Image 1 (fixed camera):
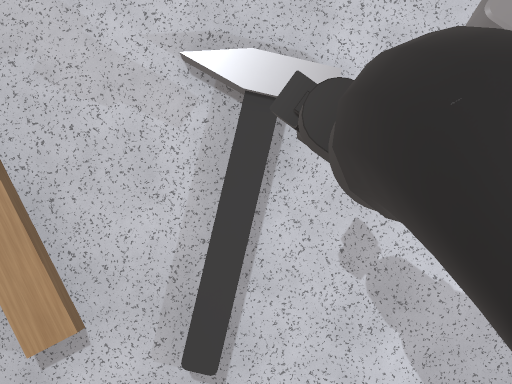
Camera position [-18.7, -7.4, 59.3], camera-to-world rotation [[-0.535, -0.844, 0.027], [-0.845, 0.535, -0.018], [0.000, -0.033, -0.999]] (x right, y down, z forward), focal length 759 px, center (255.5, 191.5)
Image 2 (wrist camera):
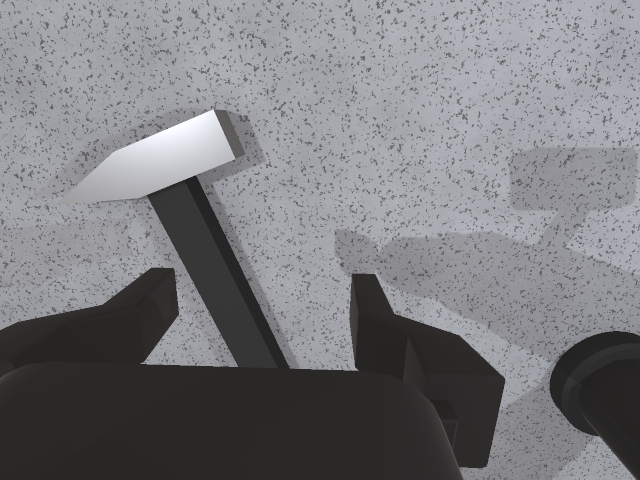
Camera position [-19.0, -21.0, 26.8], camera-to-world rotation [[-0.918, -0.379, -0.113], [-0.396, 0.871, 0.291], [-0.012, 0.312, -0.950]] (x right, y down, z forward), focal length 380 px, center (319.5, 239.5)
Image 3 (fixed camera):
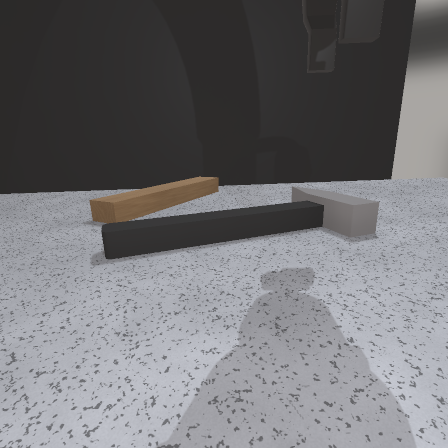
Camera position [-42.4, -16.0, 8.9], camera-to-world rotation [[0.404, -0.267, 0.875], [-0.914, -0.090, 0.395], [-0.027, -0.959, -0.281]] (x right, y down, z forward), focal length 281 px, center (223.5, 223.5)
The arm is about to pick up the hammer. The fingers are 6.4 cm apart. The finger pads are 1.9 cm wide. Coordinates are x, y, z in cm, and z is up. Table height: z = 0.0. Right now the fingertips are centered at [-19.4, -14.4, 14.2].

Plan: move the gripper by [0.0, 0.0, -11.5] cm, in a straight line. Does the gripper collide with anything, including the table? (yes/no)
no
